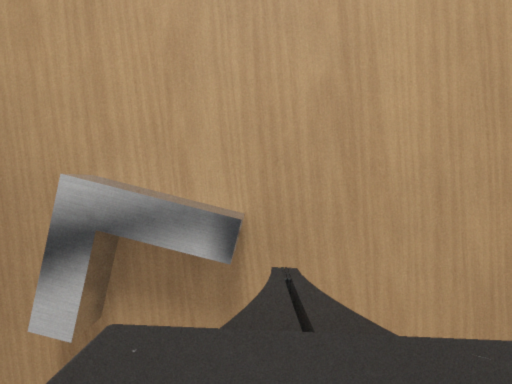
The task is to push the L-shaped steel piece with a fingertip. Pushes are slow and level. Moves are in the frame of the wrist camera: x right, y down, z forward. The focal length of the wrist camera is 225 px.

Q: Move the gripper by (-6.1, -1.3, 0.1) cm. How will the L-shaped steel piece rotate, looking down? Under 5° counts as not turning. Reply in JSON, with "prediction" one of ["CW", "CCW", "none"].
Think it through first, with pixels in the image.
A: The push goes from (283, 276) to (191, 256).
In the image, it goes mostly left.
The center of mass is at (125, 238).
The push's line passes through the center of mass.
Pushing left, through the center of mass, slides it with almost no turn.
Answer: {"prediction": "none"}

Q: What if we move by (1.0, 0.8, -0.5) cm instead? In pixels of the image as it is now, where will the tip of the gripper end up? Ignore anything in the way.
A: (299, 292)

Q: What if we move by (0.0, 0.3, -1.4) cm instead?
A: (286, 289)
